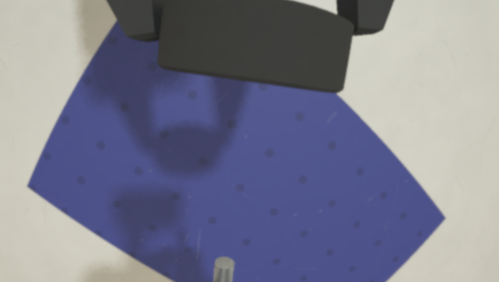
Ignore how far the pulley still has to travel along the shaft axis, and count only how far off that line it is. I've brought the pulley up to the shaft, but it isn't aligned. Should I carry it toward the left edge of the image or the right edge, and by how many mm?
The left edge, 2 mm
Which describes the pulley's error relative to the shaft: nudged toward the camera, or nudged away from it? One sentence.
It's nudged away from the camera.
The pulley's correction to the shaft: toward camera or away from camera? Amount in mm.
Toward camera, 1 mm.
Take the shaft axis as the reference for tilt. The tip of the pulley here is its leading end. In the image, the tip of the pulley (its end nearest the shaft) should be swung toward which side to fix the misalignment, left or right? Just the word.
right
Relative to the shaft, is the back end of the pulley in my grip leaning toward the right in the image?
Yes
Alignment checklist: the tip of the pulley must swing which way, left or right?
right
